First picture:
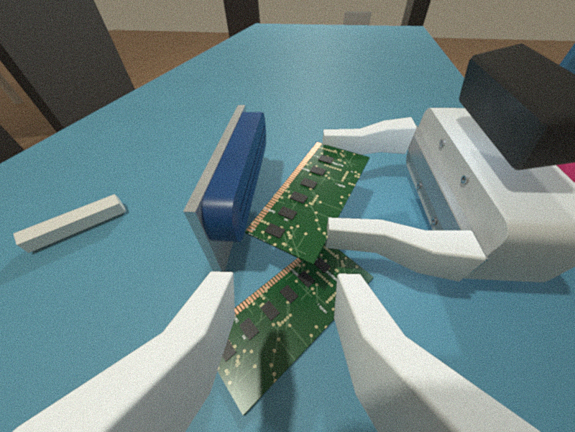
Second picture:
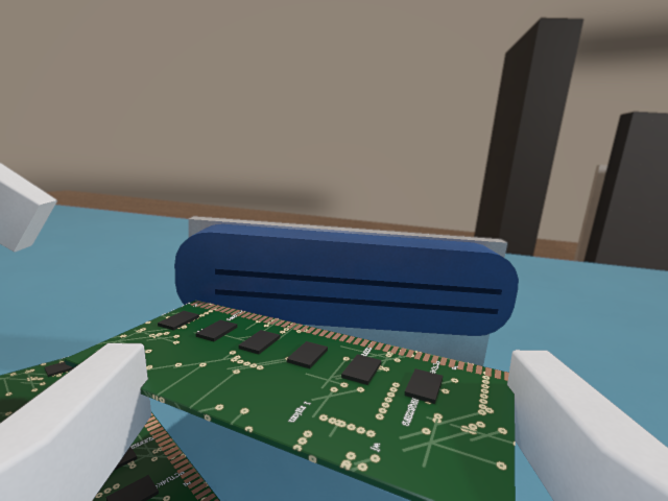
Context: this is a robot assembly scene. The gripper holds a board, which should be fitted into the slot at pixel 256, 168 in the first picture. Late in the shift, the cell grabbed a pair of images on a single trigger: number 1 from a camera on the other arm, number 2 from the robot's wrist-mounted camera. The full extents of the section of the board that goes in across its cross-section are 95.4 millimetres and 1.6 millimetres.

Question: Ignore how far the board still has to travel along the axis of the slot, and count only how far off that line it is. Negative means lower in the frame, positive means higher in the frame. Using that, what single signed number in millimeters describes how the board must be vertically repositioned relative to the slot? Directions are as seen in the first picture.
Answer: +6.9 mm

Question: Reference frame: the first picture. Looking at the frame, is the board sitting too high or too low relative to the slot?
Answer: Too low

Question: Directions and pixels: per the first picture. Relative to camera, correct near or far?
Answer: Far

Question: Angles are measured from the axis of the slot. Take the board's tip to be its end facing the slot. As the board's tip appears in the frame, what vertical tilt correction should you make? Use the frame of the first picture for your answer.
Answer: Tip tilted down

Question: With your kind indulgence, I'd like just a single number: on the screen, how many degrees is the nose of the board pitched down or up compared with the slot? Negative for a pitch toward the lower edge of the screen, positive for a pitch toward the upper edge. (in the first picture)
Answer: +16°

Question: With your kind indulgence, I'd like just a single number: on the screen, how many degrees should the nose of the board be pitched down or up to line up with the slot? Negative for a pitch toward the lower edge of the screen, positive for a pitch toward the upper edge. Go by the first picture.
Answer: -16°

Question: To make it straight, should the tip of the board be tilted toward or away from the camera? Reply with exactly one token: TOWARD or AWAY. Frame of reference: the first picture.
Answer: TOWARD

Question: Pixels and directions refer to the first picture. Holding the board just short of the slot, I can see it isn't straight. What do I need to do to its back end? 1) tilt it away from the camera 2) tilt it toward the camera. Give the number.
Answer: 1

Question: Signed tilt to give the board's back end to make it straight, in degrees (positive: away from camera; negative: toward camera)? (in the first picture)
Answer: +19°

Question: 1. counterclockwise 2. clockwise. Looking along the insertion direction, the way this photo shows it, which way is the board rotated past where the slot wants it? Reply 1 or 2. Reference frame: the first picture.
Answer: 1

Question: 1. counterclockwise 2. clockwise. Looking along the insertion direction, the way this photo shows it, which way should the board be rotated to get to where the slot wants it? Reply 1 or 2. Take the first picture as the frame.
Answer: 2
